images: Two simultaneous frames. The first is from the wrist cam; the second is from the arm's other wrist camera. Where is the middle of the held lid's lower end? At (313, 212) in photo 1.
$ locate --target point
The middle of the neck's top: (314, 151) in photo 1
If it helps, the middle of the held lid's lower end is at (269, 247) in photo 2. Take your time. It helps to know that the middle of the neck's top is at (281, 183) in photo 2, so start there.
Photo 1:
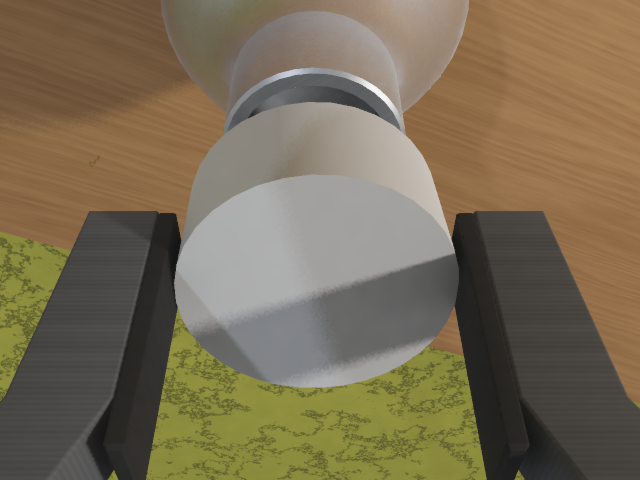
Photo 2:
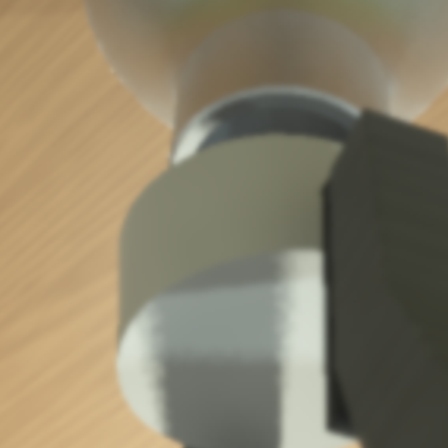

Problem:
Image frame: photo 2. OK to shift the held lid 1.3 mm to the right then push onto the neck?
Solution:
No. Tilt the held lid's tail end 6° to the left and 4° nearer to the camera, pivoting on its leading end. Then make that move, and slide it straight on.
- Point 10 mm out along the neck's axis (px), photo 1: (314, 193)
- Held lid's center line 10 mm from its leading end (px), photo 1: (315, 255)
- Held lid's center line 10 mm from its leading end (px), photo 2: (276, 311)
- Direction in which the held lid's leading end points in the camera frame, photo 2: [-0.09, -0.70, 0.71]
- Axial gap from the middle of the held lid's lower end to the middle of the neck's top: 12.6 mm
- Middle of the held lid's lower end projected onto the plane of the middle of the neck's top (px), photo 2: (271, 179)
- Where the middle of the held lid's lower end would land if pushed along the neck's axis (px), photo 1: (313, 158)
